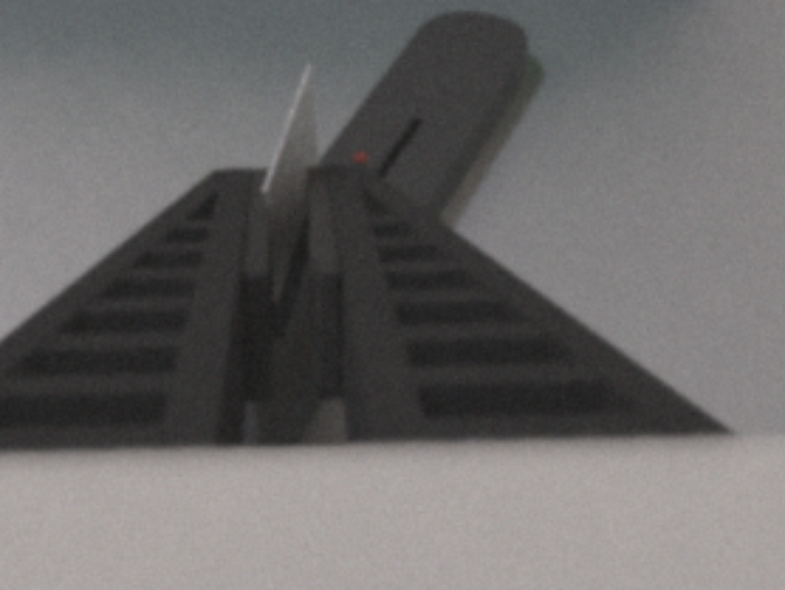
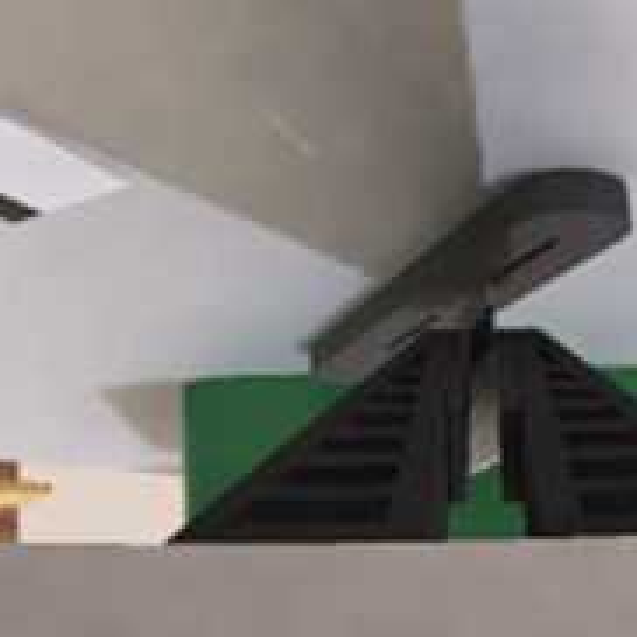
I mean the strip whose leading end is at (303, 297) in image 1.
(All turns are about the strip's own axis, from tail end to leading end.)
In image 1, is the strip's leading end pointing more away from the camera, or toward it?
away
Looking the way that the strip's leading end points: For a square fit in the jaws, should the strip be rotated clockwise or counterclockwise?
counterclockwise
